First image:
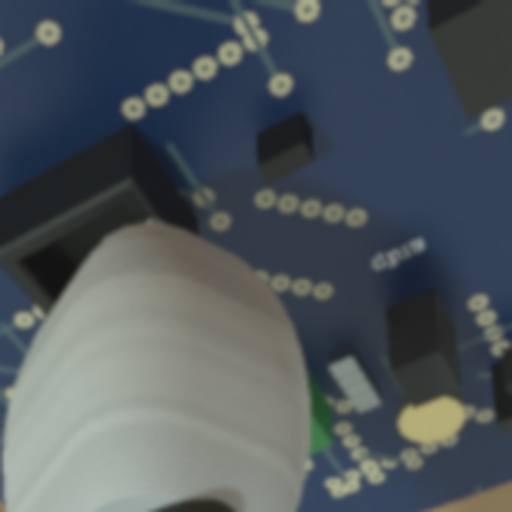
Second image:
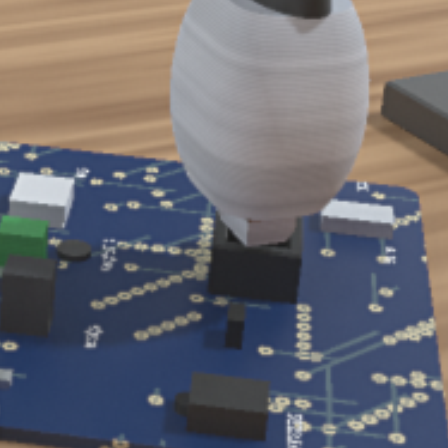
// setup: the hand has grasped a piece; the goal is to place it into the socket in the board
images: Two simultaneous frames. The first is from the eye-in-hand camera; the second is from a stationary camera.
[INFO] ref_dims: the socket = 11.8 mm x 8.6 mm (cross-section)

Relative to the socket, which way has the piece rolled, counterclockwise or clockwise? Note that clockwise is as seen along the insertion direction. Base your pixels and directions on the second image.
Counterclockwise
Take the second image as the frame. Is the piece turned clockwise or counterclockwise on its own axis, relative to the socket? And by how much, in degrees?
Counterclockwise, 28 degrees
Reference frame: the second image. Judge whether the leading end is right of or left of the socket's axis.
Left
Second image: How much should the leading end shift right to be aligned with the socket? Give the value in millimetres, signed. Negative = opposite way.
0.8
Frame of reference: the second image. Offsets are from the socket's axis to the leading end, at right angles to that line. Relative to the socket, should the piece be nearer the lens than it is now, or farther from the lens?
Farther
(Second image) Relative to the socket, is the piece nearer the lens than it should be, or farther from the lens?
Nearer
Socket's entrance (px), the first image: (95,267)
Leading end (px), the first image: (154,262)
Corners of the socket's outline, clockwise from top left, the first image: (18,262), (123,206), (171,271), (69,321)
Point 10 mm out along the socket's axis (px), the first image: (92,347)
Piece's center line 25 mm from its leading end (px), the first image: (153,477)
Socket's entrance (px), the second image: (258,224)
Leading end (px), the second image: (252,230)
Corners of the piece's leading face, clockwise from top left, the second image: (220,218), (257,214), (284,241), (246,246)
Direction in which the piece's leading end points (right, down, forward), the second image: [-0.07, 0.94, 0.34]
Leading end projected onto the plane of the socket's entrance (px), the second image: (250,243)
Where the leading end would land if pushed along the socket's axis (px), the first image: (155,246)
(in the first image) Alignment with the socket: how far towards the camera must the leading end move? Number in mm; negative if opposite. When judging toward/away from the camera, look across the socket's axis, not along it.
-2.6
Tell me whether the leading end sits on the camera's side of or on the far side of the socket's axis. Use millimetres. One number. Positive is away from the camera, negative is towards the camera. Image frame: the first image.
-2.6
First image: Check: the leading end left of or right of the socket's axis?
Right
